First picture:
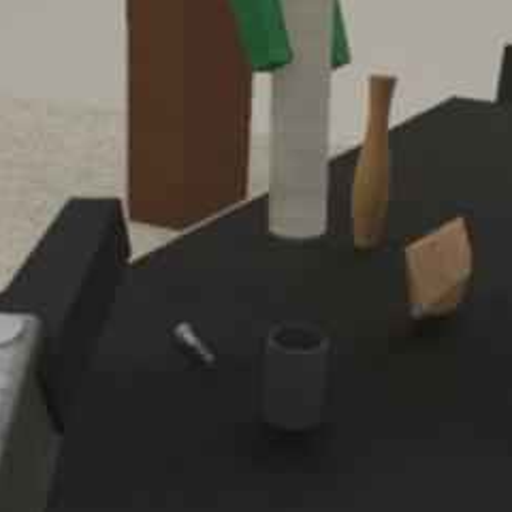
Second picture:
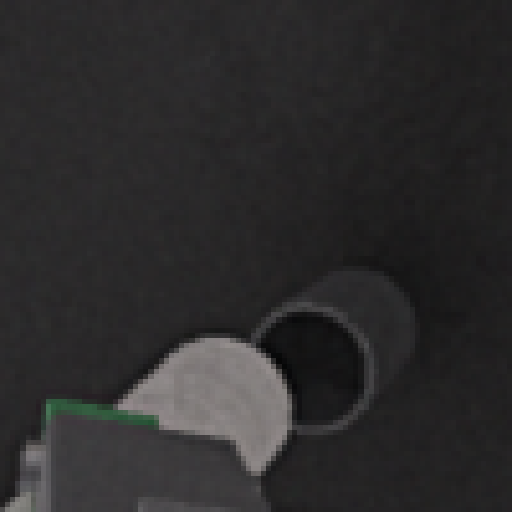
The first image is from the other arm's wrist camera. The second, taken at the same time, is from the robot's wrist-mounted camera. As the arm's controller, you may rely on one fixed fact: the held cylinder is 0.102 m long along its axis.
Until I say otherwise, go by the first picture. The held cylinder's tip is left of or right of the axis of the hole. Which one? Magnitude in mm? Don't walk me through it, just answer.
left, 4 mm
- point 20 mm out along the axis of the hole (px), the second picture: (276, 397)
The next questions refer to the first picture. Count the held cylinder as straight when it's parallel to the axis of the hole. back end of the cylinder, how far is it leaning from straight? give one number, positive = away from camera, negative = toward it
+4.1°
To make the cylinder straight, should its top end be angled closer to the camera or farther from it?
It should be angled closer to the camera.
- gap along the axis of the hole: 48 mm
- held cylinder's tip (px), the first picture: (297, 234)
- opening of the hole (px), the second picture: (309, 369)
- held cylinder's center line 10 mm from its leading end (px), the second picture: (207, 422)
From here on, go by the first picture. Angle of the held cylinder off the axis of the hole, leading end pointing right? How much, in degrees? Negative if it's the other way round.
2.8
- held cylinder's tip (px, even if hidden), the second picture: (224, 402)
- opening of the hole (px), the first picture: (297, 338)
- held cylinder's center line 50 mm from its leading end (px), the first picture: (300, 105)
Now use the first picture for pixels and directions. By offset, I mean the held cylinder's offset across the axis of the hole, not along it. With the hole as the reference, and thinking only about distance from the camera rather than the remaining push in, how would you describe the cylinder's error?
Closer to the camera than the target
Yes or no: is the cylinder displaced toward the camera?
Yes
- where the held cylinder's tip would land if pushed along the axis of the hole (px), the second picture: (311, 335)
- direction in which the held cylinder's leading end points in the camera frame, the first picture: [-0.03, 0.97, 0.26]
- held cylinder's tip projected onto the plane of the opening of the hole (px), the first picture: (288, 343)
